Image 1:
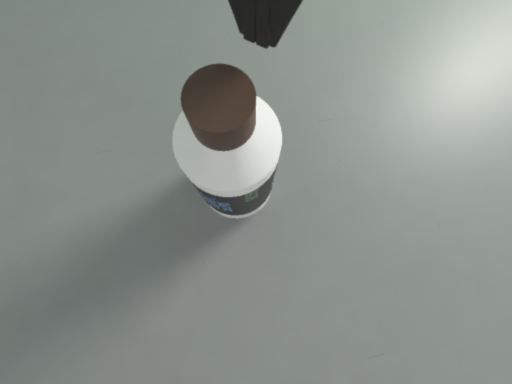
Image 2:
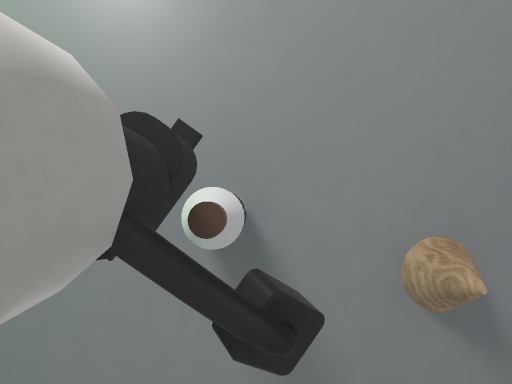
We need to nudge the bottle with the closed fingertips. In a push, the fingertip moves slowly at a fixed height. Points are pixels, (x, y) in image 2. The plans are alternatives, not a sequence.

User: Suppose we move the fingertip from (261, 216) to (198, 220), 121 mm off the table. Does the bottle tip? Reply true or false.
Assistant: true

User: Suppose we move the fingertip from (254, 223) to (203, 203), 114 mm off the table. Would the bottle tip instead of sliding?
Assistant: Yes

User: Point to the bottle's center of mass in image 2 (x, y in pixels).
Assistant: (217, 216)
